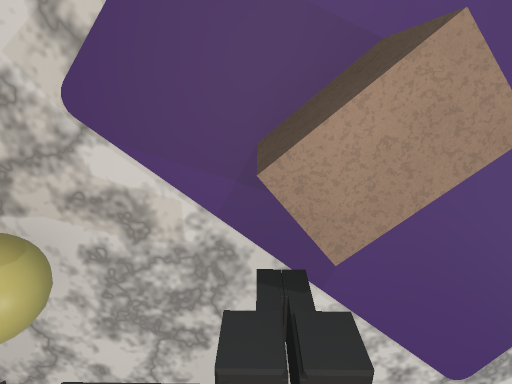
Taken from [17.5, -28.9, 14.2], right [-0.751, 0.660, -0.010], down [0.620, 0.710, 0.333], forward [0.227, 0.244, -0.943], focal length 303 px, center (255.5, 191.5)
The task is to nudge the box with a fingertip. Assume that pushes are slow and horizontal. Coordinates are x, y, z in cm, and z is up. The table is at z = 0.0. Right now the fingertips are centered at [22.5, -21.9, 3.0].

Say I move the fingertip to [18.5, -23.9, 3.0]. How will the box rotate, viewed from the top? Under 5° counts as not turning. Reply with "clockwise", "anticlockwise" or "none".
none

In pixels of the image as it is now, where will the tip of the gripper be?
[323, 203]
